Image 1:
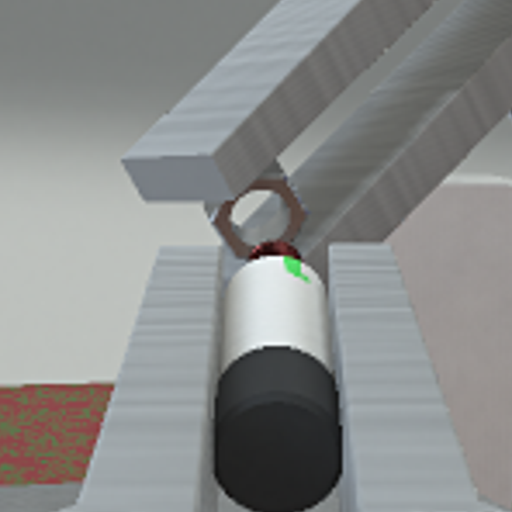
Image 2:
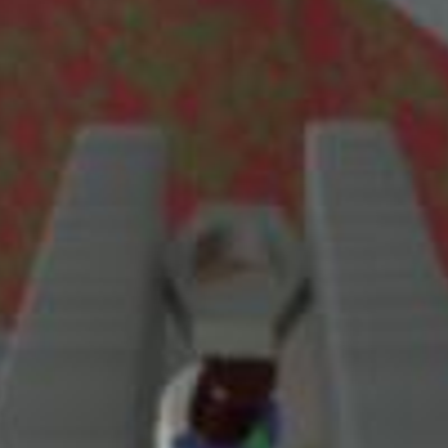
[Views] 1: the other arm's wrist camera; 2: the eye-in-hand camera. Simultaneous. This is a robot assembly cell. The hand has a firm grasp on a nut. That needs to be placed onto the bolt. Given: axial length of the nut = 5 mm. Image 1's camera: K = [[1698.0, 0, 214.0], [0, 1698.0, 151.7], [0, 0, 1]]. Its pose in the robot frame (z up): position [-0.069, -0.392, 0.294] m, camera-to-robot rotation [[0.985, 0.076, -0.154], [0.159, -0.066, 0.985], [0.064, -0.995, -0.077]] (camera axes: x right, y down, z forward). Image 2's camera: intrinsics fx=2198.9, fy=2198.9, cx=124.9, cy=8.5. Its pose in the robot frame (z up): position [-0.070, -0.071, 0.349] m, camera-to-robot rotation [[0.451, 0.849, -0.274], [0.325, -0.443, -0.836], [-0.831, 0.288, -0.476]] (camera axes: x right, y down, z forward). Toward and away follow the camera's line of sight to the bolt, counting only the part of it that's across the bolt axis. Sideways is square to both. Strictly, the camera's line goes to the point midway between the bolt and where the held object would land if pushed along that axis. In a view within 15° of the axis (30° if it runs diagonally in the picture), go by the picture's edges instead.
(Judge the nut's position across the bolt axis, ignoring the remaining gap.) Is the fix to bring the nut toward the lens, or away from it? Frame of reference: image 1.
Away from the lens, 2 mm.
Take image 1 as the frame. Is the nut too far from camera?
No
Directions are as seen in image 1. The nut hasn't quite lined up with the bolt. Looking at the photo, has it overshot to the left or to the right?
It has overshot to the left.
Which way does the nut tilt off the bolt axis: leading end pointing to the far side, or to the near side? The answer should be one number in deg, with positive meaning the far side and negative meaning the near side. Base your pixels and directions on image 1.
4.8
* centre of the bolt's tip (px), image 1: [275, 266]
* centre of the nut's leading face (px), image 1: [260, 217]
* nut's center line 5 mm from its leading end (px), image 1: [252, 201]
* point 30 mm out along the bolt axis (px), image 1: [274, 186]
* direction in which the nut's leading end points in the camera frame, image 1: [0.15, 0.33, -0.93]
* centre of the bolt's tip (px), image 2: [242, 367]
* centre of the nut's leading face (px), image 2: [236, 298]
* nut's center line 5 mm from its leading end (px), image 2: [236, 263]
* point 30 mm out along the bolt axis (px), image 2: [311, 202]
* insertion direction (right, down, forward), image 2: [-0.10, 0.50, 0.86]
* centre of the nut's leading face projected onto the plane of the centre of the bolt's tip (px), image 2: [214, 356]
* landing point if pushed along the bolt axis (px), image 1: [259, 251]
